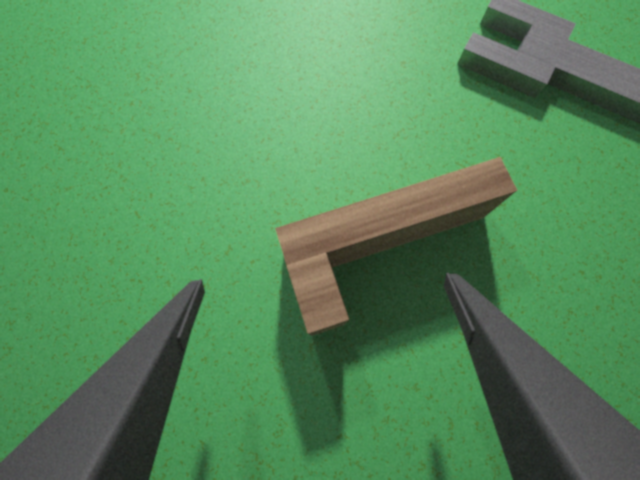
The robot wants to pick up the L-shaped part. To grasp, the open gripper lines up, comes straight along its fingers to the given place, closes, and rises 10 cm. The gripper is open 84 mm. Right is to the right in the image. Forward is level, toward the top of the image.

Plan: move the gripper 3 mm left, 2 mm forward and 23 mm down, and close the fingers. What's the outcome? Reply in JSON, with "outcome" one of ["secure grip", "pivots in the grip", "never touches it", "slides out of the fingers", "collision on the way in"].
{"outcome": "secure grip"}

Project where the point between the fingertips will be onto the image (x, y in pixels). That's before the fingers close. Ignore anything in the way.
[316, 286]

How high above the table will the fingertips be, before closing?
18 mm

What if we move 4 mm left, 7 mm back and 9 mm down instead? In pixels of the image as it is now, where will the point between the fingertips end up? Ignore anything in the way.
[313, 306]

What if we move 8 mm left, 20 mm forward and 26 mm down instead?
[305, 245]

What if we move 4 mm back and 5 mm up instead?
[324, 291]

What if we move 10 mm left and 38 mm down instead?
[301, 296]

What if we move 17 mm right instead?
[371, 282]
